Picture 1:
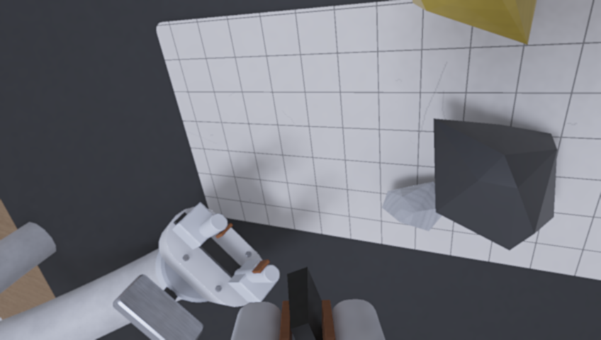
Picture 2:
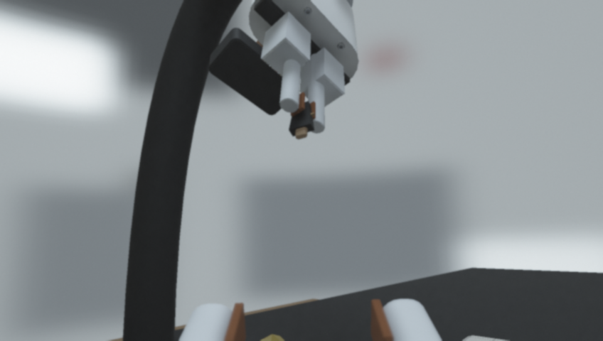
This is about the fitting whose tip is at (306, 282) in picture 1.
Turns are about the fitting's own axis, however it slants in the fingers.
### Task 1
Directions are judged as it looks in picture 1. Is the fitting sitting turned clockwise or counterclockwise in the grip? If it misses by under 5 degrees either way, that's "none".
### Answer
Counterclockwise
